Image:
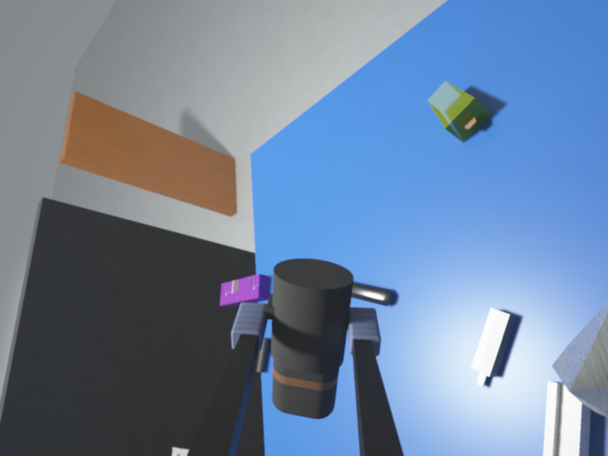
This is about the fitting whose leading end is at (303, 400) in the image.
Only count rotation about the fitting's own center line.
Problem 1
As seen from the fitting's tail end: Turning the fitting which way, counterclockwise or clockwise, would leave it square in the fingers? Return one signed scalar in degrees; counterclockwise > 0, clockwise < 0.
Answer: 8

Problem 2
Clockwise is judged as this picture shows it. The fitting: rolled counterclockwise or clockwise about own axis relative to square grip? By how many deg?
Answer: clockwise, 8°
